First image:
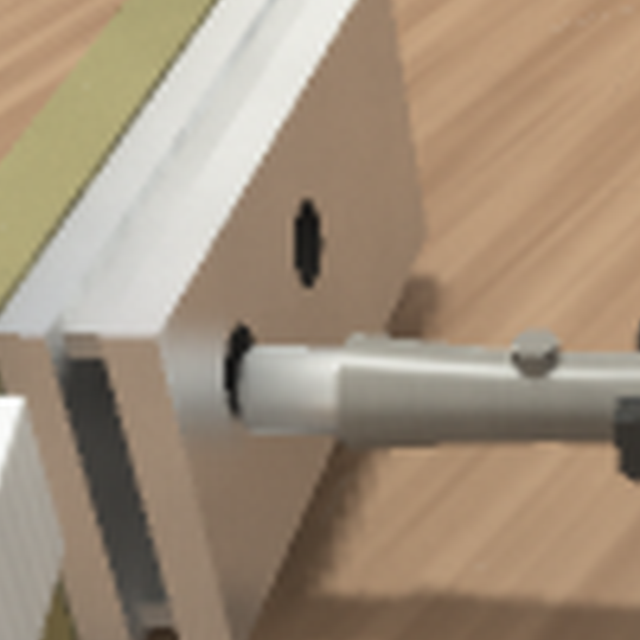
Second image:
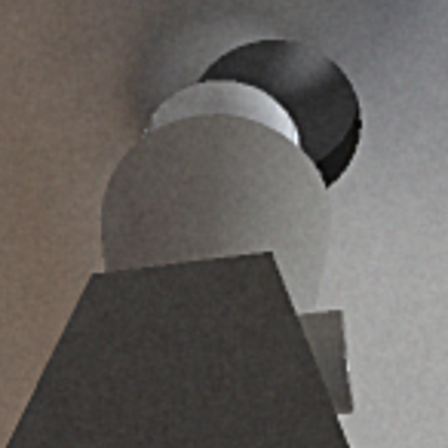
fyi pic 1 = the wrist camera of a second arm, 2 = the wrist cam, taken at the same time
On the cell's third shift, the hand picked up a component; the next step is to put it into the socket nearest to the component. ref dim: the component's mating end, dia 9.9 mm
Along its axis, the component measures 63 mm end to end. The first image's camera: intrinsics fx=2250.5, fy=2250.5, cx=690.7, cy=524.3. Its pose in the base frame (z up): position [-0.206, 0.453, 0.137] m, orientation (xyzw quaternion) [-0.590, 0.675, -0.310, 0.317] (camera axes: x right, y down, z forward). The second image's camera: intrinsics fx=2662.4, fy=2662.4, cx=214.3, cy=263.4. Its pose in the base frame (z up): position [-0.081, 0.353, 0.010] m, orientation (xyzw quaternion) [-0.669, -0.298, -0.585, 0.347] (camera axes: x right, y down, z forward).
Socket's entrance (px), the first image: (241, 372)
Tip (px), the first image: (252, 390)
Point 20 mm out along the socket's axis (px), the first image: (417, 376)
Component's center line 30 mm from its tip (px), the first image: (514, 396)
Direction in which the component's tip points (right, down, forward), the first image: [-0.99, -0.03, 0.14]
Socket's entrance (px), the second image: (273, 123)
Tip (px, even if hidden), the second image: (221, 154)
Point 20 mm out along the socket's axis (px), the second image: (271, 243)
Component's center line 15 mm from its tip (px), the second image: (214, 244)
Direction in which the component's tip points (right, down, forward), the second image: [0.03, -0.37, 0.93]
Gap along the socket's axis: 0.2 mm
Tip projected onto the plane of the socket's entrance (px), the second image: (221, 154)
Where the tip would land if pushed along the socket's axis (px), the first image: (251, 390)
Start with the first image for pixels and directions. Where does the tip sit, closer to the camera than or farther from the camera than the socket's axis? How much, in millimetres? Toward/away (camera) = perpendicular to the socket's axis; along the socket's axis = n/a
Farther, 3.2 mm
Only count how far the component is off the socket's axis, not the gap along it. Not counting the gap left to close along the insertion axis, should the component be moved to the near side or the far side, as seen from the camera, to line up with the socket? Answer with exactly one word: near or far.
near
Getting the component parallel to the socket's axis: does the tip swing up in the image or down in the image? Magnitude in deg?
0°
